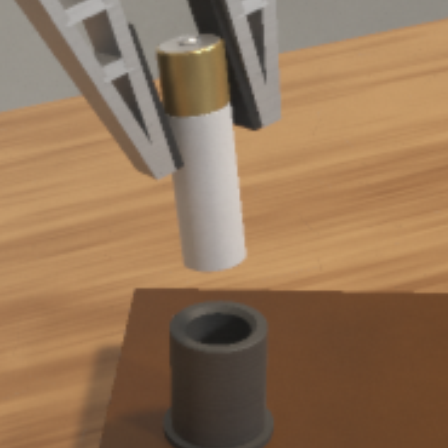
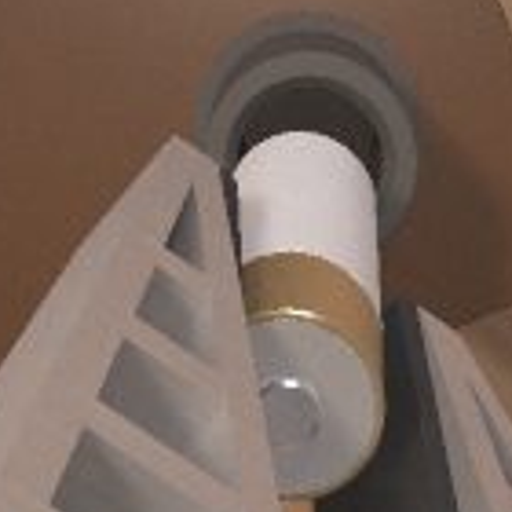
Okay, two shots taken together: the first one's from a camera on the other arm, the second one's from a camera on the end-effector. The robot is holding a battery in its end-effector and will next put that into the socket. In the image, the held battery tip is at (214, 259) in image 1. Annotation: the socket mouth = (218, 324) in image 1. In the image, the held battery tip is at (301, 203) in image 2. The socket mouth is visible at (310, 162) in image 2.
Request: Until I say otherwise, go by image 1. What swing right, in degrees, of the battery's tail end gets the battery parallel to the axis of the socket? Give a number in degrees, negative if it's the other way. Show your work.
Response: Tip at (214, 259)
50 mm back along its center line: (189, 42)
If it were straight, that would be at (214, 46)
The difference has a component of 25.4 px left
At about 4.86 px/mm, that's 25.4 / 4.86 = 5.2 mm
Its tail end leans asin(5.2 / 50) = 6° that way, so its tip points right
=> 6
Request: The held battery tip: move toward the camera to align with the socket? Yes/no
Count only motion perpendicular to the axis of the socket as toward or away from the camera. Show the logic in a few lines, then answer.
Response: Tip at (214, 259), socket at (218, 324)
Gap along the axis ≈ 16.4 mm
Pushed straight in, it lands at (214, 321)
Its miss has a component of 3.7 px away from the camera
Scale that way ≈ 2.22 px/mm
Offset = 3.7 / 2.22 = 1.7 mm
=> Yes
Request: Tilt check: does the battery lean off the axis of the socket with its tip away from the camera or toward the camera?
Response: Toward
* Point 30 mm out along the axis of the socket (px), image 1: (218, 209)
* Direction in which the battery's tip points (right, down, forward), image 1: [0.18, 0.86, 0.47]
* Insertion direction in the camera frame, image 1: [0.09, 0.82, 0.56]
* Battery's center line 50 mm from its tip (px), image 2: (287, 408)
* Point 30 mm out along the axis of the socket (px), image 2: (314, 211)
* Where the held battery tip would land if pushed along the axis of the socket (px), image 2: (300, 177)
